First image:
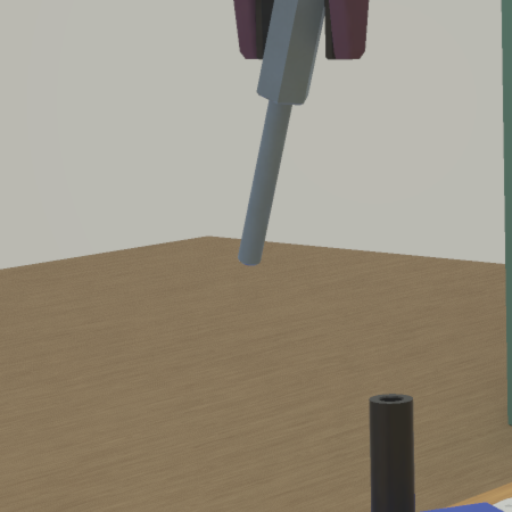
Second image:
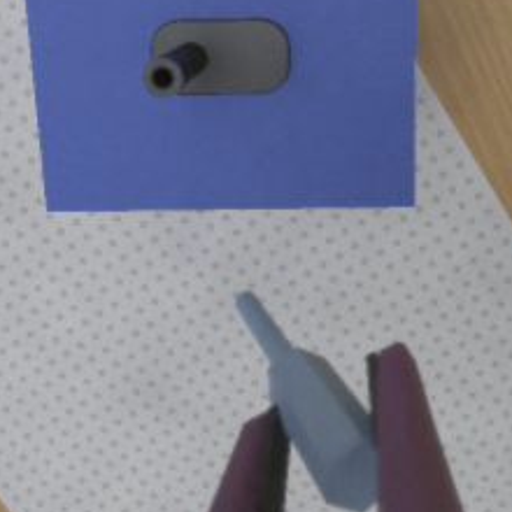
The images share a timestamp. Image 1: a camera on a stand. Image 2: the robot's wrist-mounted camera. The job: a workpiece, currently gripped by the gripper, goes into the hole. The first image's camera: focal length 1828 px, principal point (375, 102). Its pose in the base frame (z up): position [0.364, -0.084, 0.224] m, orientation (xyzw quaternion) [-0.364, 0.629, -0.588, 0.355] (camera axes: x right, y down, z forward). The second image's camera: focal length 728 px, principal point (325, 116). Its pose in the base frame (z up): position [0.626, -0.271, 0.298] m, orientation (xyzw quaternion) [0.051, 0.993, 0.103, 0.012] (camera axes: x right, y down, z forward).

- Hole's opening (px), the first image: (391, 398)
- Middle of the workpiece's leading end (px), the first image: (248, 261)
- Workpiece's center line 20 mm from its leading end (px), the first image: (270, 155)
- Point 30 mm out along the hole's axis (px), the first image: (388, 242)
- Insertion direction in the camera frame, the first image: [0.02, 1.00, 0.06]
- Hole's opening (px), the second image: (162, 78)
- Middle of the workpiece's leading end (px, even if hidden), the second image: (245, 301)
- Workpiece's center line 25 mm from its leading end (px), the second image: (284, 359)
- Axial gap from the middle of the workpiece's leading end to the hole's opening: 31.4 mm
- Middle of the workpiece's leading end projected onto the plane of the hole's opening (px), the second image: (262, 236)
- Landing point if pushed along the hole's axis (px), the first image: (252, 442)

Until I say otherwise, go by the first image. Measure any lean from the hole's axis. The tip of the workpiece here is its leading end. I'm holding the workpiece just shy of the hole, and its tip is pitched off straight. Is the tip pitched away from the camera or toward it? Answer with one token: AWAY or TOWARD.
AWAY

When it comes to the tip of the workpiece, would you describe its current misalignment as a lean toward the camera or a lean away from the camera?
Away

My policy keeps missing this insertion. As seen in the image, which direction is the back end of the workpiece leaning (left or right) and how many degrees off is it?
Right, 12 degrees

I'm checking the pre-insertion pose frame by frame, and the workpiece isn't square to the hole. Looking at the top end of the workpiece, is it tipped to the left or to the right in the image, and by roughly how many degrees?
To the right, about 12°

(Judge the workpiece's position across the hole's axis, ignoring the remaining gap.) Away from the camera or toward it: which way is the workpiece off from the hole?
toward

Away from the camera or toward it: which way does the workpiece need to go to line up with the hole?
away
